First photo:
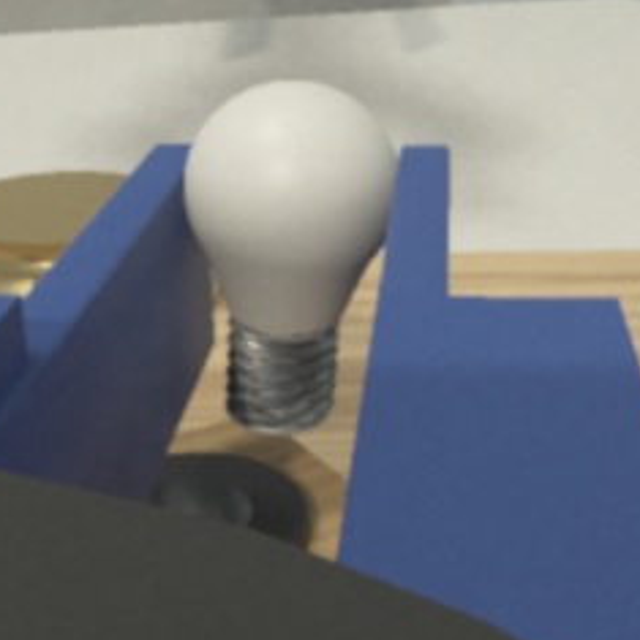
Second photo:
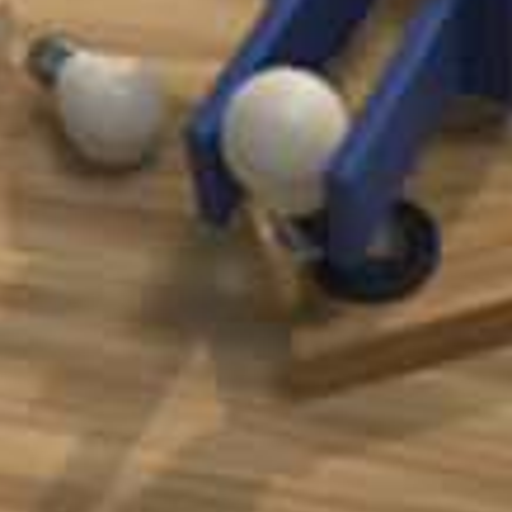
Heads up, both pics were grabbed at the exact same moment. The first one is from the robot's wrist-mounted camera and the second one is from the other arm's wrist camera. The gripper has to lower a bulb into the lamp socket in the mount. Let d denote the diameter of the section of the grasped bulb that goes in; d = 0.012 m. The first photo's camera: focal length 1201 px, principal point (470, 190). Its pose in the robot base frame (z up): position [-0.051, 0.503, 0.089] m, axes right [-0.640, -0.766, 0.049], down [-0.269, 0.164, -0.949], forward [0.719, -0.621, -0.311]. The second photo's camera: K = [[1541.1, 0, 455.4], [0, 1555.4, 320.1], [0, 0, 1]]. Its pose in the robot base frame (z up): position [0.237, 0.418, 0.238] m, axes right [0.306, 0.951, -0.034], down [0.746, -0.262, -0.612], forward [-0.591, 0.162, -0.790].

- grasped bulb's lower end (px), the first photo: (279, 410)
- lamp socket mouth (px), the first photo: (185, 513)
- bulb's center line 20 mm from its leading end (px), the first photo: (290, 238)
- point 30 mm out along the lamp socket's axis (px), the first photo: (177, 242)
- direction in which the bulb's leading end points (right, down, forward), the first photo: [-0.11, 0.94, 0.31]
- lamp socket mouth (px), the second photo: (372, 242)
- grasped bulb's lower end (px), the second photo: (309, 235)
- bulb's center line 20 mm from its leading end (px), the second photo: (290, 157)
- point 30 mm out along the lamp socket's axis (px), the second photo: (359, 128)
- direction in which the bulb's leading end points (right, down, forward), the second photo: [0.09, 0.63, 0.77]
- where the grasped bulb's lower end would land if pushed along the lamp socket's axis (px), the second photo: (313, 262)
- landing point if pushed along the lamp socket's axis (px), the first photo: (279, 473)
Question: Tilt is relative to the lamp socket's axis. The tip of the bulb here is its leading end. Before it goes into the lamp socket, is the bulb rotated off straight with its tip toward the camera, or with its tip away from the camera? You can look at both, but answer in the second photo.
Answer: It's rotated with its tip toward the camera.
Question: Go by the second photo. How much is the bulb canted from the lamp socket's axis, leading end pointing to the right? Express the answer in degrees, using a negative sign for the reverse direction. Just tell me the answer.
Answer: 3
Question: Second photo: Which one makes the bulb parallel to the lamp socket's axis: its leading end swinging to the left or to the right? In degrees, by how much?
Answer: 3 degrees left
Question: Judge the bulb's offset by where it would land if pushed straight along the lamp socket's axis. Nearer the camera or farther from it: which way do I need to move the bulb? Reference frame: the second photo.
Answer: Farther from it.
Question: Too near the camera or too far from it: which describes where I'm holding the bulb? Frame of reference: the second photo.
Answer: Too near the camera.
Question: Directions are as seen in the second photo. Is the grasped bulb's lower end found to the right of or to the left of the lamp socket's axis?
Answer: left
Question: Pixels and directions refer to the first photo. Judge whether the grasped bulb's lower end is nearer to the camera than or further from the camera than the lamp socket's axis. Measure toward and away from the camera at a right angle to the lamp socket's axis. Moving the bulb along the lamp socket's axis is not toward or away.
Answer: further
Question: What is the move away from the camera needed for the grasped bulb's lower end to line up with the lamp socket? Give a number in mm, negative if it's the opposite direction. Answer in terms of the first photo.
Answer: -6.7
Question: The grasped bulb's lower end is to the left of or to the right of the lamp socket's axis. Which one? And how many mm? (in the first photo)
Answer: 9.8 mm right
